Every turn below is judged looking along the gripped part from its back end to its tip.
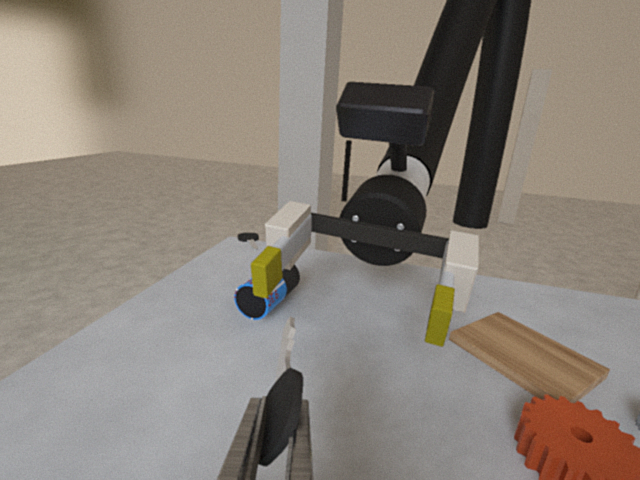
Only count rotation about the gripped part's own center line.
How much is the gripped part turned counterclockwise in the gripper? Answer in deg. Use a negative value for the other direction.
-30
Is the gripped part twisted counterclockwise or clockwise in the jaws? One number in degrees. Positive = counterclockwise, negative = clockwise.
-30
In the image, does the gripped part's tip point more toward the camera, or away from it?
Away
